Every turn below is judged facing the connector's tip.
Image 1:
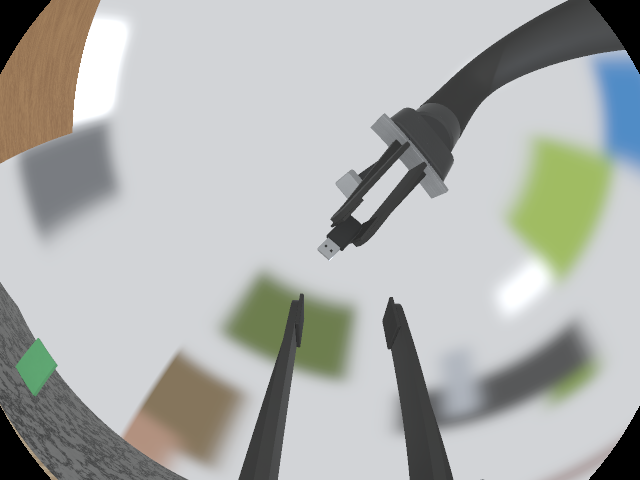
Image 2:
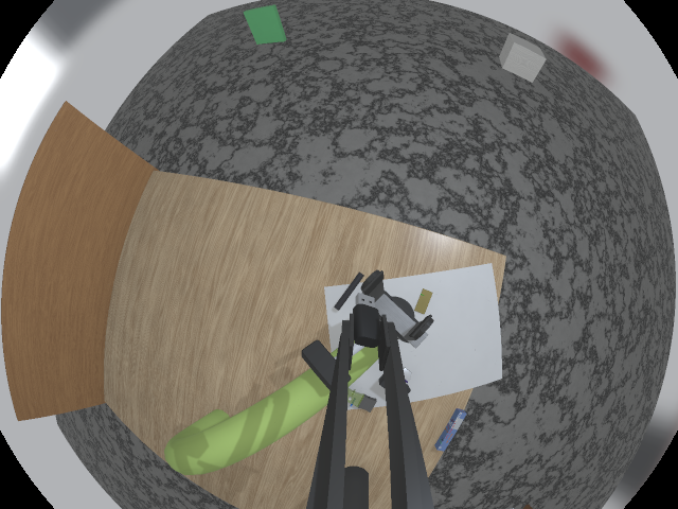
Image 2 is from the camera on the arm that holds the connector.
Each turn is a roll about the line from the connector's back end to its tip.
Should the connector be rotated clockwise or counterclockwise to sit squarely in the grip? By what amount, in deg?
clockwise, 22°
